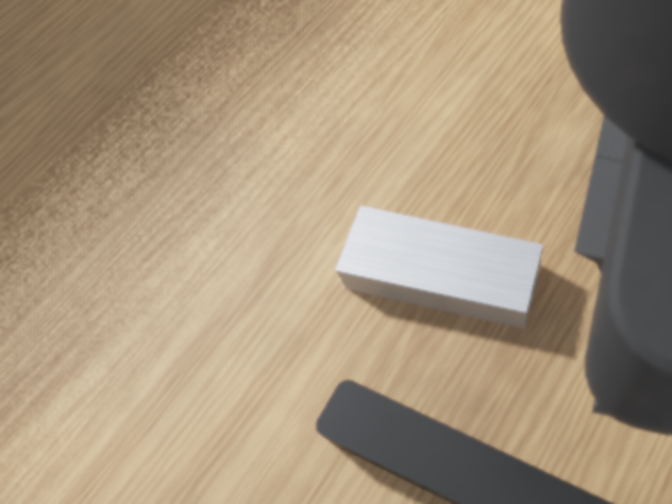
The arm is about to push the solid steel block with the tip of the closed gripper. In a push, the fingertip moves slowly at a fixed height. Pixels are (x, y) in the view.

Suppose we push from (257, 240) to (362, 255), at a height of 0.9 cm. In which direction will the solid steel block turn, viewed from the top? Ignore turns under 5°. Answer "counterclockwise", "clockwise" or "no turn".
no turn
